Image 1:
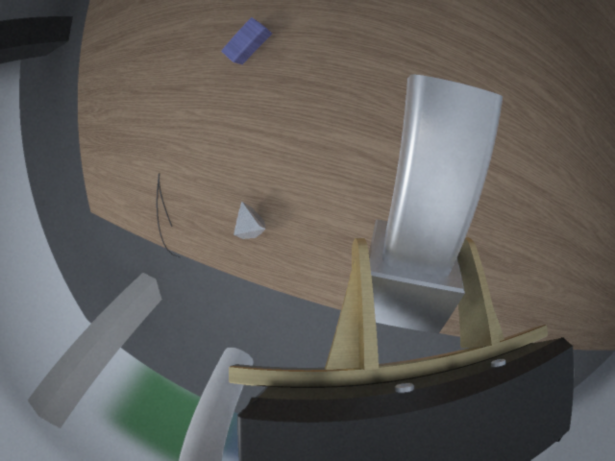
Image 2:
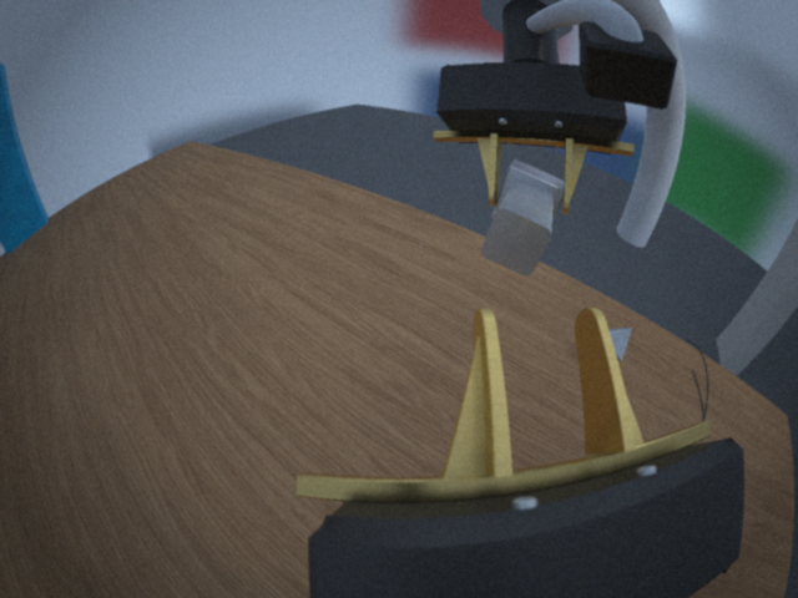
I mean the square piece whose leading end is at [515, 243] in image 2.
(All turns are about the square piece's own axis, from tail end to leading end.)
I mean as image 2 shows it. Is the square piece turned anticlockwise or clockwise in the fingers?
Clockwise

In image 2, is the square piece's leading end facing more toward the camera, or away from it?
Toward

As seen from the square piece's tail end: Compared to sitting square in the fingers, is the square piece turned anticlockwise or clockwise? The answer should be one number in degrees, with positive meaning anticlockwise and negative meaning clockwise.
19
